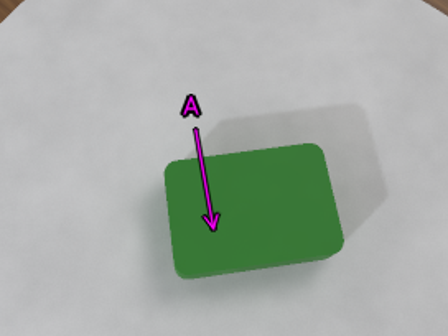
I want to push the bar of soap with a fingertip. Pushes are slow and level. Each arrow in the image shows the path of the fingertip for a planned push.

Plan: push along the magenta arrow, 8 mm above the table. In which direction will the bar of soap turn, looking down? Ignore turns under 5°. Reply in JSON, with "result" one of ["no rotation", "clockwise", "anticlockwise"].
{"result": "anticlockwise"}
